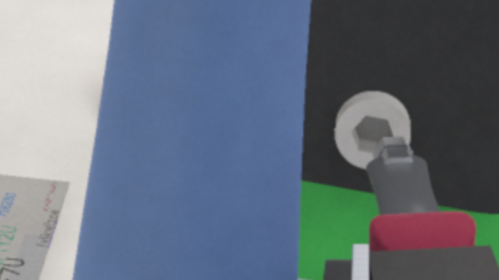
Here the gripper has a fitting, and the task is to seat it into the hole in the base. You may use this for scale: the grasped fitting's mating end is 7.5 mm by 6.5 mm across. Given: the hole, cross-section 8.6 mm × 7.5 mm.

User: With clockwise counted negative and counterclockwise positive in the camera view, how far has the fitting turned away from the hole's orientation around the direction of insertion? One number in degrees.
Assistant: +12°
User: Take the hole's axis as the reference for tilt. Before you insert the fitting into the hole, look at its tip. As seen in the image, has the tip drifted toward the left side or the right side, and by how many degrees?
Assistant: The left side, 6 degrees
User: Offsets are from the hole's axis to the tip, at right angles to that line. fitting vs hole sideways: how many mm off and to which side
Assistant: 3.6 mm, right
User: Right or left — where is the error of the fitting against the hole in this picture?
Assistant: Right
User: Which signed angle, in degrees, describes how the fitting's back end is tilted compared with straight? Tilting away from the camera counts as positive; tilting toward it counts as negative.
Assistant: +2°
